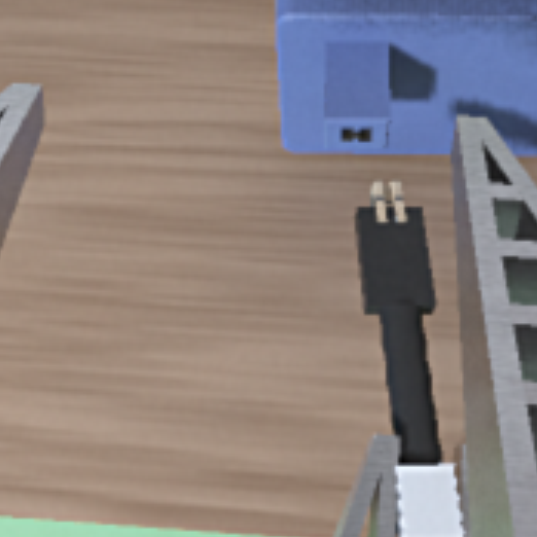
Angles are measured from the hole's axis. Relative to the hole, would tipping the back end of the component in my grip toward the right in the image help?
No
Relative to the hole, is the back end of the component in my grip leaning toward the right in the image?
Yes
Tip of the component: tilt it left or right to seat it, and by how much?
Right by 5°
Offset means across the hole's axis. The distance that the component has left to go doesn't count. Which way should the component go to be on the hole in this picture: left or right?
left
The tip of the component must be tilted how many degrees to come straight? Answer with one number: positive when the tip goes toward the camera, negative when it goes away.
+5°
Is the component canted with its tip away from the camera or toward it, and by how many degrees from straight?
Tip away from the camera, 5°
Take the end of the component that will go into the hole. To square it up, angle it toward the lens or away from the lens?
Toward the lens
